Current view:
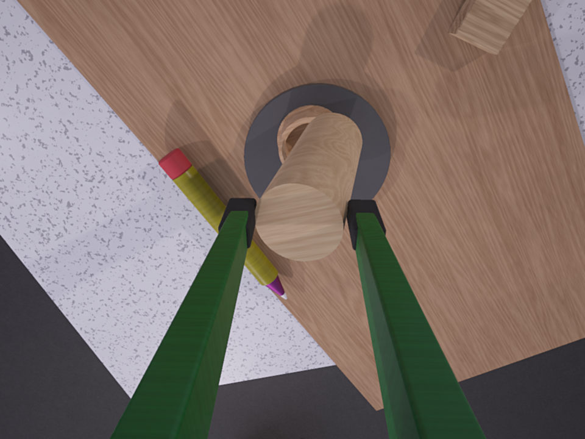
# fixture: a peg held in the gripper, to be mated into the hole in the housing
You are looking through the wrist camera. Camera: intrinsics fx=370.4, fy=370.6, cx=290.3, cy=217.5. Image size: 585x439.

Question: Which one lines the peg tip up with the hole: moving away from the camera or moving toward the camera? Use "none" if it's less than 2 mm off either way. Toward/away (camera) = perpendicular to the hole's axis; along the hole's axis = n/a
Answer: away
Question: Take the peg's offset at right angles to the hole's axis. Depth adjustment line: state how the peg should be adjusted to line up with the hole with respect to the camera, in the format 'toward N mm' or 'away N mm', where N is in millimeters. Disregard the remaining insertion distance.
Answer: away 9.3 mm
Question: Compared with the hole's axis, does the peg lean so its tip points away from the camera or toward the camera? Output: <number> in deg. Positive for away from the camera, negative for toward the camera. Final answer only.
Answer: 0
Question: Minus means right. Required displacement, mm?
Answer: 12.0 mm
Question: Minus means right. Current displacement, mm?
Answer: -12.0 mm
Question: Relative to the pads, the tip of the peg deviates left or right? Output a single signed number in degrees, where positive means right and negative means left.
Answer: 12
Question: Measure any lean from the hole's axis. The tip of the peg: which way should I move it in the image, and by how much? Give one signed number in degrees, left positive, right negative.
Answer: 12°
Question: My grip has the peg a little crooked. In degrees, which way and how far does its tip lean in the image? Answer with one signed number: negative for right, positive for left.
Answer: -12°
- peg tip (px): (332, 142)
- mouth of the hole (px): (311, 149)
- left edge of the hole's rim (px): (284, 153)
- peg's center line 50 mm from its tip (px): (314, 183)
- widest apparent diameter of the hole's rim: 54 px
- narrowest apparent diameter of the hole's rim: 51 px
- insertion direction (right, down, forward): [0.03, -0.49, 0.87]
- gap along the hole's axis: 19.9 mm
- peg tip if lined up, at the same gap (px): (311, 162)
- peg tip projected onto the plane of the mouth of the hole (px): (329, 131)
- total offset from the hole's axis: 15.2 mm
